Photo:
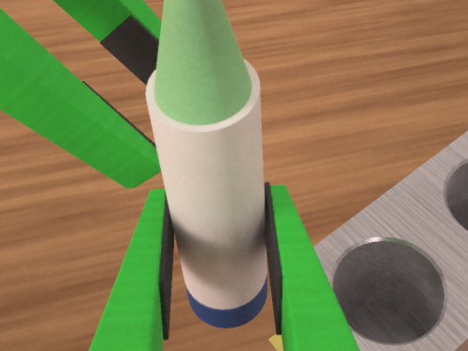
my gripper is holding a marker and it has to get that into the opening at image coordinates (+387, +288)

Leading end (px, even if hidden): (227, 291)
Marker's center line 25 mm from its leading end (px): (220, 234)
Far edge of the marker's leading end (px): (228, 259)
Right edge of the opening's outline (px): (443, 285)
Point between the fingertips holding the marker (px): (218, 210)
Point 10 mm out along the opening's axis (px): (389, 266)
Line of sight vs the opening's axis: 27.5°
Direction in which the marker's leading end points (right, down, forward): [0.05, 0.70, 0.71]
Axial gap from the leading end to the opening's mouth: 2.0 mm
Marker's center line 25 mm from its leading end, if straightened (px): (214, 234)
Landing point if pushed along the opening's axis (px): (228, 295)
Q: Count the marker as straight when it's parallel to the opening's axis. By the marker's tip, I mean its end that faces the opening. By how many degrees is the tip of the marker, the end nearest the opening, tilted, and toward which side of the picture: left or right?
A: 3.3° to the left
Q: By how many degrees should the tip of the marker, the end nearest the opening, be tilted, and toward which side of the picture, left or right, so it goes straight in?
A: 3.3° to the right
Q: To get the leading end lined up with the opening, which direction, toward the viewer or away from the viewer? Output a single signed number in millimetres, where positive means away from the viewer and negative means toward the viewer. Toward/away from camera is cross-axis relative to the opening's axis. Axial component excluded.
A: -0.1
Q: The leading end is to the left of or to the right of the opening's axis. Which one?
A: Left
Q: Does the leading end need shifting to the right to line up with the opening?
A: Yes
